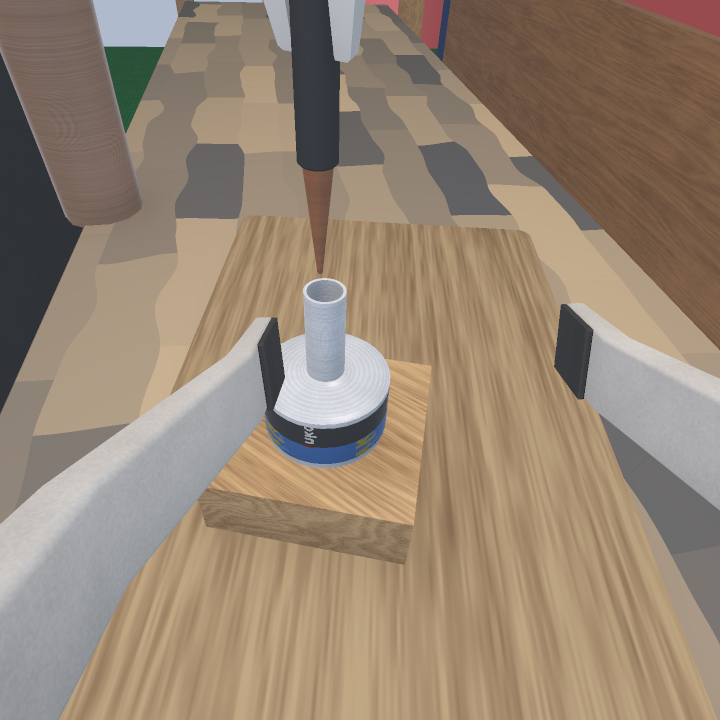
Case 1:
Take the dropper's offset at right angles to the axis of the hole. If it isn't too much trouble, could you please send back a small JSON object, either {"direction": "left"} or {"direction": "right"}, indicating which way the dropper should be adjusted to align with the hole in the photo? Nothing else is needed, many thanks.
{"direction": "right"}
